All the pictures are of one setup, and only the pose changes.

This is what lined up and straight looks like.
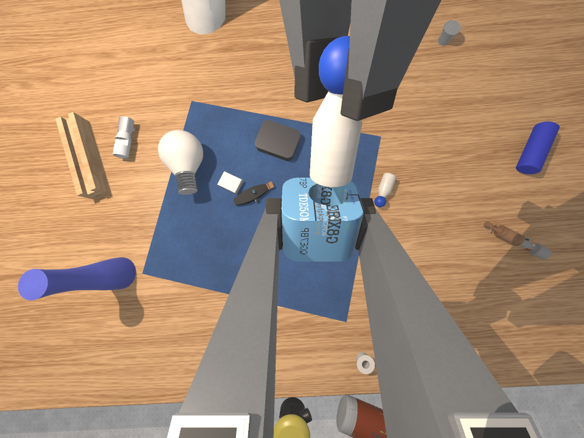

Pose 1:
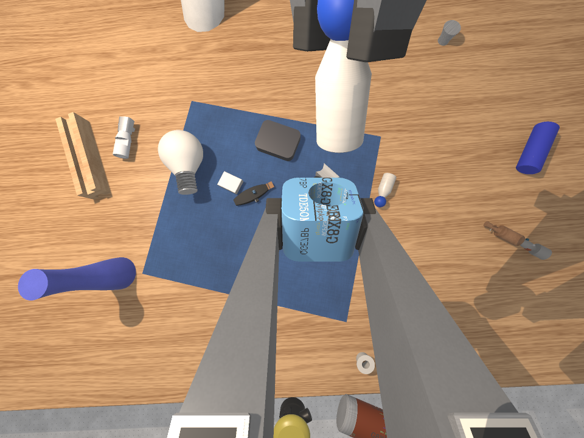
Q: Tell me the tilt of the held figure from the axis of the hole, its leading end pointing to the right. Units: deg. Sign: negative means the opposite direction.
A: 4

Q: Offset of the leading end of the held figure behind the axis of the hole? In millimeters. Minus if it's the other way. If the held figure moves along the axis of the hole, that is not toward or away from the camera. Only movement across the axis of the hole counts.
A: 2.0

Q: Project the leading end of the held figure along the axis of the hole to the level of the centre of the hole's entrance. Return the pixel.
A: [332, 191]

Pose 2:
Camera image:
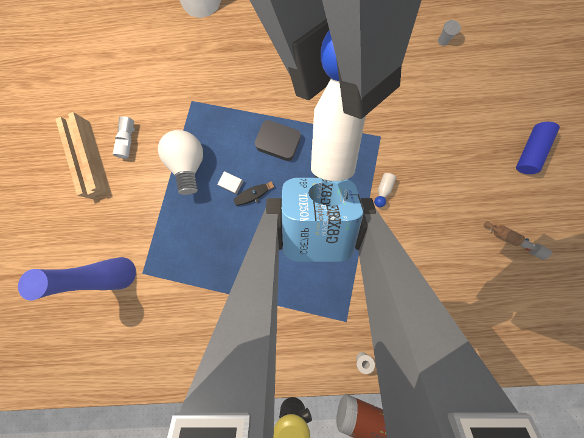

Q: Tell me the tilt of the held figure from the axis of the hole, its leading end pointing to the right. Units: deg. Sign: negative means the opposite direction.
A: 0

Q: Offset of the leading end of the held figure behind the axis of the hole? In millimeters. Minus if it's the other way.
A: -1.9

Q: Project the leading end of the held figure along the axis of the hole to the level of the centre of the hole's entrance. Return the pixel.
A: [329, 195]
